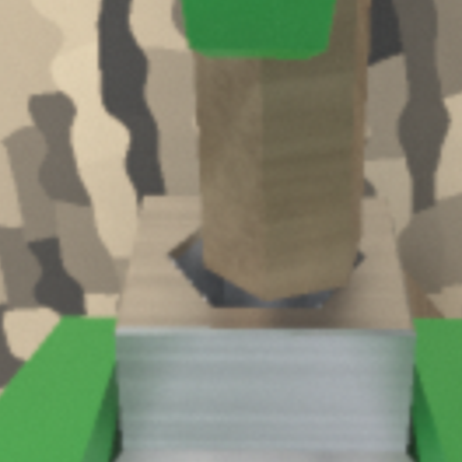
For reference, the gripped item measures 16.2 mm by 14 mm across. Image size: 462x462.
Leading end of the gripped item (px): x=284, y=251
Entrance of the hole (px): x=265, y=255
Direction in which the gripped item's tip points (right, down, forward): [0.01, 0.87, 0.49]
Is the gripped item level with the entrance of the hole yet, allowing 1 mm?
Yes
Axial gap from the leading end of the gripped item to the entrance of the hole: 0.5 mm
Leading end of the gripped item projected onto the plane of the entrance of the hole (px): x=284, y=255
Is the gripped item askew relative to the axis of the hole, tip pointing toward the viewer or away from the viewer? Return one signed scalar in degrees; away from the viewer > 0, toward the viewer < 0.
2
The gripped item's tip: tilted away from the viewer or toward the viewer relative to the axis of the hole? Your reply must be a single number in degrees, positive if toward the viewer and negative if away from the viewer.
-2
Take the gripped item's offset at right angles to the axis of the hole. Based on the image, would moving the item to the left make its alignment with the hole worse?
No
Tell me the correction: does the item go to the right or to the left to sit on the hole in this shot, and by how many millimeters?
To the left, 1.8 millimeters
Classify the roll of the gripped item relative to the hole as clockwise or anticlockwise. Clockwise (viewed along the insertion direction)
Anticlockwise
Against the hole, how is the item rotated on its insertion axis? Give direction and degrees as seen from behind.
Anticlockwise 17°
